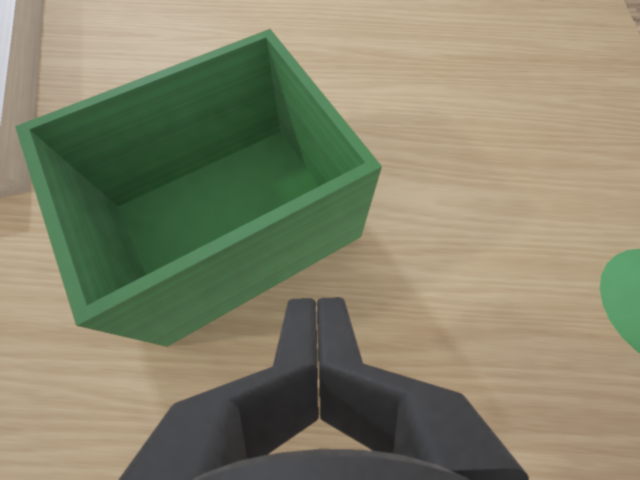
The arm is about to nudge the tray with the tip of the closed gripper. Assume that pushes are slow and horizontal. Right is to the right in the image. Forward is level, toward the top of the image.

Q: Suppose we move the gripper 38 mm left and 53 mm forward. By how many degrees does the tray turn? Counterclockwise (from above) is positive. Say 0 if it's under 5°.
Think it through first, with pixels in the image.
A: The push goes from [316, 324] to [215, 179].
In the image, it goes mostly up.
The center of mass is at [221, 197]. Projected to the push's height, it's at [206, 169].
The push's line passes through the center of mass.
Pushing up, through the center of mass, slides it with almost no turn.
Answer: 0

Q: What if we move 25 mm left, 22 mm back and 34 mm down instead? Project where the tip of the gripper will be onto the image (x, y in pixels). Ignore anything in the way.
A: [251, 399]

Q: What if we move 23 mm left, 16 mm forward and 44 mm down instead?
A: [266, 304]

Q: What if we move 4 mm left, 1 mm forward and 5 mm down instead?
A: [305, 323]

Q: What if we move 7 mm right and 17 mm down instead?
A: [337, 332]

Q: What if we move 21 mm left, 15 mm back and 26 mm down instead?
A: [257, 377]
